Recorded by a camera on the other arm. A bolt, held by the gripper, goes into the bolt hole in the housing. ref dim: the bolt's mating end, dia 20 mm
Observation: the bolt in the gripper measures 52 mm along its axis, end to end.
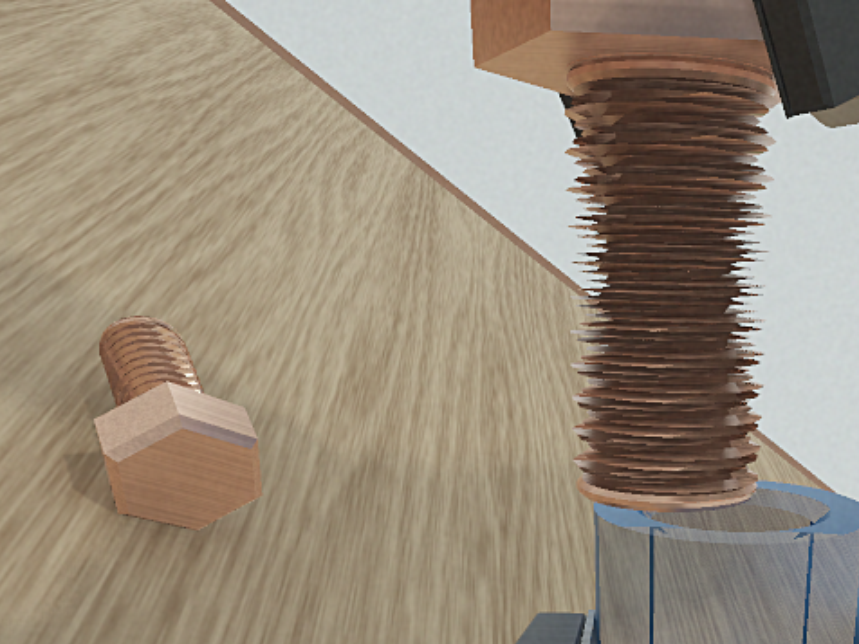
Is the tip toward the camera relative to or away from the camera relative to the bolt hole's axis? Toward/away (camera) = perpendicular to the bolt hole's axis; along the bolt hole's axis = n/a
Toward

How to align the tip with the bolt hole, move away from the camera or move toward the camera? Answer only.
Away

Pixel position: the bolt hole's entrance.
[732, 506]

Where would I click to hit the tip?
[667, 492]

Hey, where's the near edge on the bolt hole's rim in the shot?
[735, 527]

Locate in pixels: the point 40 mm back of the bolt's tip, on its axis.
[671, 58]

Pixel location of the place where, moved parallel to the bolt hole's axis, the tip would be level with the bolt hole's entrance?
[666, 537]

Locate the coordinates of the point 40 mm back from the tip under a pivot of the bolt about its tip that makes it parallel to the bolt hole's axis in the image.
[671, 58]

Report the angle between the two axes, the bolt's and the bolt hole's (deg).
0.0°
